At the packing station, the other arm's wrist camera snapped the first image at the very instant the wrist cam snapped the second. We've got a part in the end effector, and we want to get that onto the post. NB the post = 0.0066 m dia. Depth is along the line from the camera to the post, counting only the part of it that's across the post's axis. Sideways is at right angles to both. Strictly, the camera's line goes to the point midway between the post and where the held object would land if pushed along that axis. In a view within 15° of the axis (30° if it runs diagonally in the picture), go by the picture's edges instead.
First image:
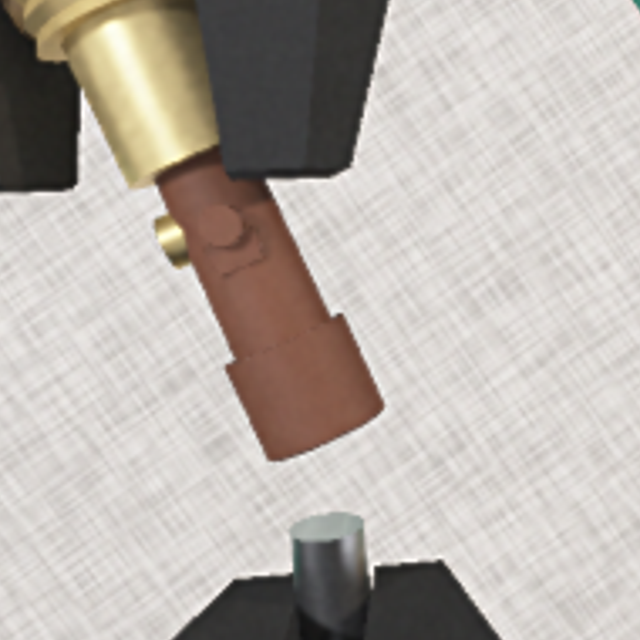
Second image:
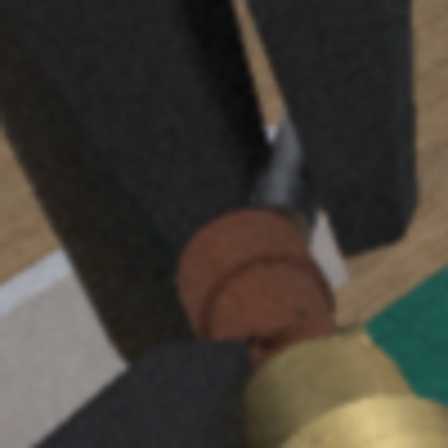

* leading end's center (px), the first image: (328, 434)
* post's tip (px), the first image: (326, 526)
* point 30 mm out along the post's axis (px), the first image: (289, 182)
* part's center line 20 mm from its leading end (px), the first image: (227, 217)
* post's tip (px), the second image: (275, 237)
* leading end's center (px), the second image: (243, 269)
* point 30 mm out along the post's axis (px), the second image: (219, 410)
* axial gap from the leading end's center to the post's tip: 8.7 mm
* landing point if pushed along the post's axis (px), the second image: (258, 227)
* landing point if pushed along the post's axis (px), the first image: (338, 531)
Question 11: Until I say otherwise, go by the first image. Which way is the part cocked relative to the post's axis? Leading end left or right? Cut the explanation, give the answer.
right
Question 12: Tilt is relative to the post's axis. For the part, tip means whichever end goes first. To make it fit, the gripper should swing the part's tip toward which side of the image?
Left
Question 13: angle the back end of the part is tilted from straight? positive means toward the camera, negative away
-9°
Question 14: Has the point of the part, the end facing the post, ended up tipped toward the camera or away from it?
Toward the camera
